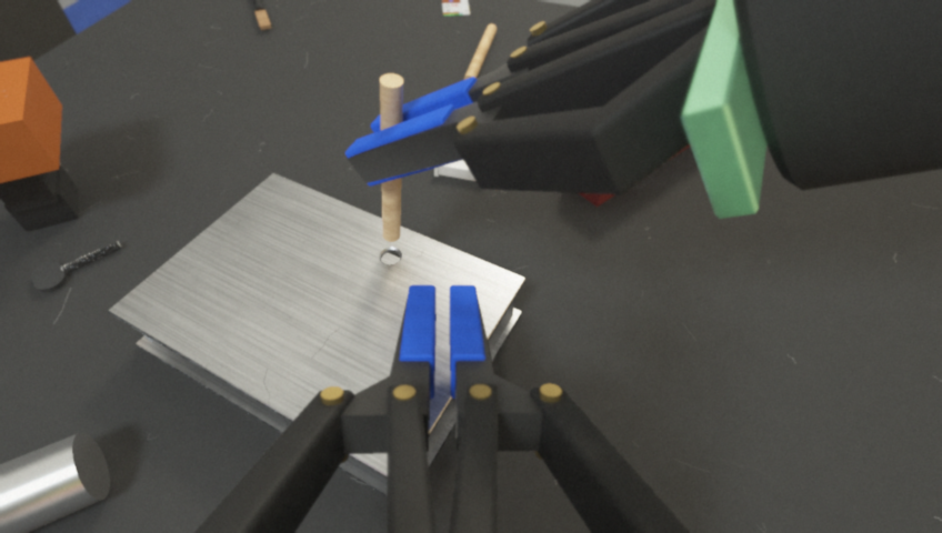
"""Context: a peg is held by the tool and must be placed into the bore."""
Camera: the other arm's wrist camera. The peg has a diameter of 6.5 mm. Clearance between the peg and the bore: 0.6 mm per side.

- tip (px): (391, 235)
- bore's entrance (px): (390, 255)
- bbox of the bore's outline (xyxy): [380, 248, 400, 263]
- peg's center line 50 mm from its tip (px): (391, 126)
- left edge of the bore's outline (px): (380, 257)
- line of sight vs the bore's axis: 42°
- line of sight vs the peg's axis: 41°
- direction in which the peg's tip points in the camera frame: [-0.12, 0.61, 0.78]
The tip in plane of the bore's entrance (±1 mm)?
no
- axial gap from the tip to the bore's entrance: 7.6 mm
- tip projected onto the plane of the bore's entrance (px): (393, 248)
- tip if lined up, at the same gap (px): (388, 242)
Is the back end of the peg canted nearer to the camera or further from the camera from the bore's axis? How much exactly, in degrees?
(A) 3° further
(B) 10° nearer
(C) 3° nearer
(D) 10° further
C
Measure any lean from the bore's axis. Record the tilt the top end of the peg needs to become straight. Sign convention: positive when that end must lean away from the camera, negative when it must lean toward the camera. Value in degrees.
3°
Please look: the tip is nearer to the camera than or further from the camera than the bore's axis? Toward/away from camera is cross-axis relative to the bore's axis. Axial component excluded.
further
